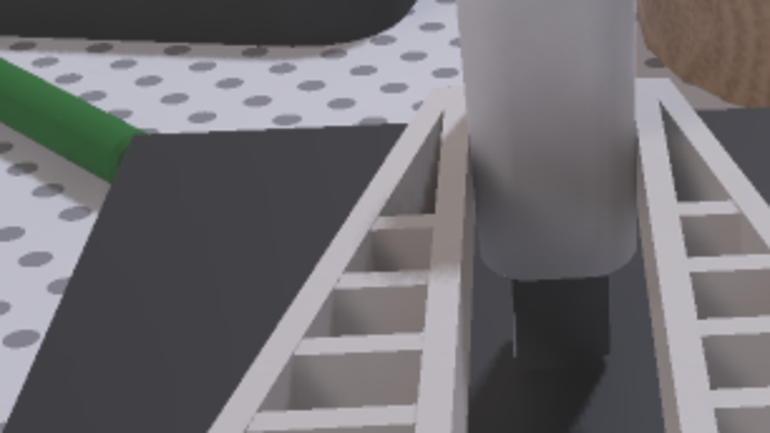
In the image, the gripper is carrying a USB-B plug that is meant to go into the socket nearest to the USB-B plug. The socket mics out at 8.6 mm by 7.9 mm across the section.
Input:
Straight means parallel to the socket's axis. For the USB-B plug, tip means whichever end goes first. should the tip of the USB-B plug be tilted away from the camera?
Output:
no

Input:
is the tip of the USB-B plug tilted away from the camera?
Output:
yes

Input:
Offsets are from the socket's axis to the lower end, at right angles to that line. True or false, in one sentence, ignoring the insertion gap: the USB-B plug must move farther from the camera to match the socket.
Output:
True, it must move farther from the camera.

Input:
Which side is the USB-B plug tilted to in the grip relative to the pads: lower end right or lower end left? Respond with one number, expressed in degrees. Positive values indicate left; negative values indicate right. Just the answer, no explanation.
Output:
0
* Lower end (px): (563,330)
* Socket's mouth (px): (561,328)
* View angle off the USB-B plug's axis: 39 degrees
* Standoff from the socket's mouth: 1.5 mm
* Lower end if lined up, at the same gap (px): (560,311)
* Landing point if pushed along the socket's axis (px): (563,347)
